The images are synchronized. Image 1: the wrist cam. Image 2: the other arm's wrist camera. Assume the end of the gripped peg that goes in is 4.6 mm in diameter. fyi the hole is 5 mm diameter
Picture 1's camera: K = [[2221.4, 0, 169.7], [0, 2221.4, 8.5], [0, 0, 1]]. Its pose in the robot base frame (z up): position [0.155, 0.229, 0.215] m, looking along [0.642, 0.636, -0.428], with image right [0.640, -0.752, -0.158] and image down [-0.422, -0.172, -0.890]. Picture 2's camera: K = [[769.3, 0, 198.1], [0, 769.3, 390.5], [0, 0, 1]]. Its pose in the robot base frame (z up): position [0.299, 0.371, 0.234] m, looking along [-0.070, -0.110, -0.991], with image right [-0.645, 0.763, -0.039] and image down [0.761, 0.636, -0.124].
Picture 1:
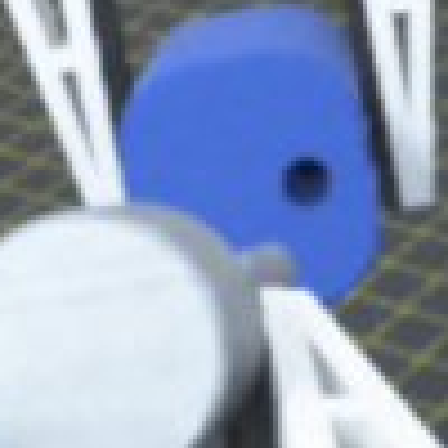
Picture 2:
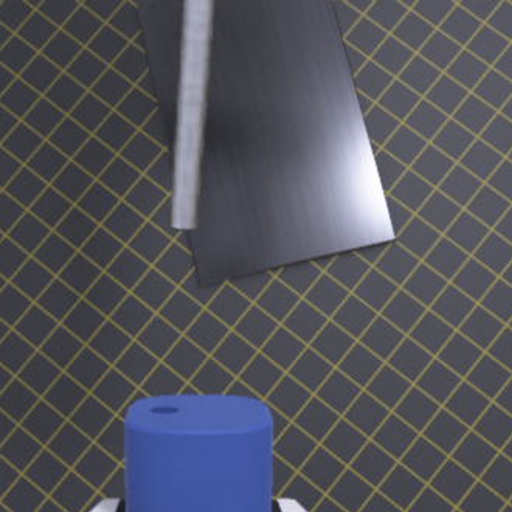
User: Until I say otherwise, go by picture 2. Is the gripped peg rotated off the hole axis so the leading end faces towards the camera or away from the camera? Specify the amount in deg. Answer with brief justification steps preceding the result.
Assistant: If it were straight, the gripped peg would be seen about 90° from end-on
It's seen about 79° from end-on
Its rear end leans 90 - 79 = 11° towards the camera, so its leading end points away from the camera
Answer: 11° away
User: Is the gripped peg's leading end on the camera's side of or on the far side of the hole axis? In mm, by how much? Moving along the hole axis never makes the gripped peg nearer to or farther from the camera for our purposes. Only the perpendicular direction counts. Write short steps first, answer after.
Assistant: Leading end at [182, 228], hole at [164, 410]
Gap along the axis ≈ 30.1 mm
Pushed straight in, it lands at [183, 408]
Its miss has a component of 1.0 px away from the camera
Scale that way ≈ 1.32 px/mm
Offset = 1.0 / 1.32 = 0.8 mm
Answer: 0.8 mm to the far side
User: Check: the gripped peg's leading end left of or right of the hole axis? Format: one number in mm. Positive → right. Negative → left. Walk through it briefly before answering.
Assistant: Leading end at [182, 228], hole at [164, 410]
Gap along the axis ≈ 30.1 mm
Pushed straight in, it lands at [183, 408]
Its miss has a component of 18.8 px right
Scale that way ≈ 5.88 px/mm
Offset = 18.8 / 5.88 = 3.2 mm
Answer: 3.2
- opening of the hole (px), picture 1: [306, 182]
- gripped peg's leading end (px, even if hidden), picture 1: [269, 271]
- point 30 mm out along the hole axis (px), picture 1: [304, 254]
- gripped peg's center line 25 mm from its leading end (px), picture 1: [222, 292]
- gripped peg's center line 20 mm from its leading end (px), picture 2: [192, 97]
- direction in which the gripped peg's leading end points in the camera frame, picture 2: [-0.08, 0.92, 0.39]
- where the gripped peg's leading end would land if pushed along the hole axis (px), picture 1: [276, 196]
